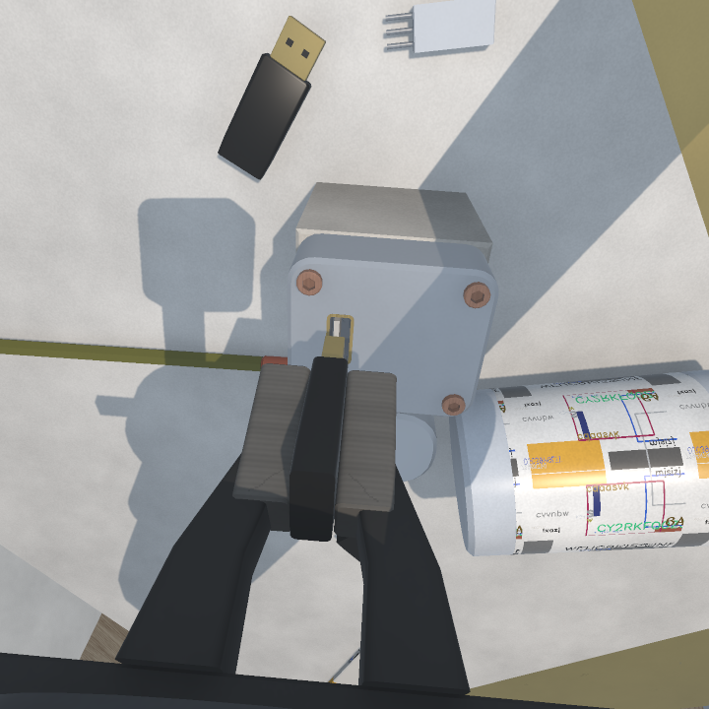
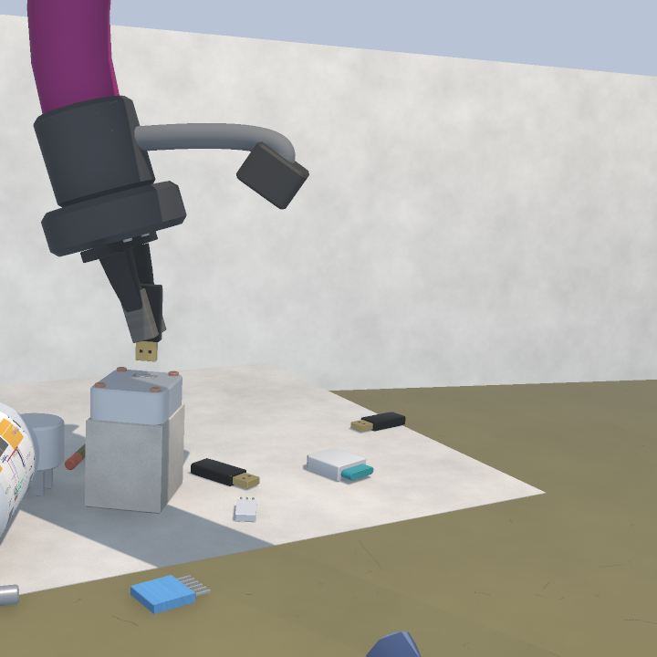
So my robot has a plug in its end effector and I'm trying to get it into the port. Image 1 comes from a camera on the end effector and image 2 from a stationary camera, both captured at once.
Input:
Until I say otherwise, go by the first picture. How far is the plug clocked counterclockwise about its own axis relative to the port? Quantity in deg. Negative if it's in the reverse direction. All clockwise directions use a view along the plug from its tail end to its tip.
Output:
0
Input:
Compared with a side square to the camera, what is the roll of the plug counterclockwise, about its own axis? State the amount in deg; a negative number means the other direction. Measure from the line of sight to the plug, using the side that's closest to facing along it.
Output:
5
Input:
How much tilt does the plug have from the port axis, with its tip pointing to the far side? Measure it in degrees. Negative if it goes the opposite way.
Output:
0
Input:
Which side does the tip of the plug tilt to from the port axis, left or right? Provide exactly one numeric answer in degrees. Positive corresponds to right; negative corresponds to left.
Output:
0
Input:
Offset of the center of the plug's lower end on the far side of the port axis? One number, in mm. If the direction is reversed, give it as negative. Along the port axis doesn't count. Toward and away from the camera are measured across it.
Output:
-0.4
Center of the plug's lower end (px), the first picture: (334, 358)
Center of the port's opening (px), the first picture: (339, 339)
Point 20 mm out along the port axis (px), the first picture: (332, 386)
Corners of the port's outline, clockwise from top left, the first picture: (330, 316), (351, 318), (348, 362), (328, 360)
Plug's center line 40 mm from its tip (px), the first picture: (314, 486)
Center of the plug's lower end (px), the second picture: (146, 360)
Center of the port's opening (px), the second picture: (145, 375)
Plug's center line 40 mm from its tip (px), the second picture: (147, 292)
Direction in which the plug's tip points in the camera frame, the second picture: [-0.06, 0.98, 0.19]
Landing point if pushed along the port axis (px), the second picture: (146, 375)
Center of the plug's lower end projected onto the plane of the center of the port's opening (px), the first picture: (337, 338)
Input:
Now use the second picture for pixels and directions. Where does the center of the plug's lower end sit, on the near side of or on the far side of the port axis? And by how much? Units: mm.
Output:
Far side, 0.4 mm
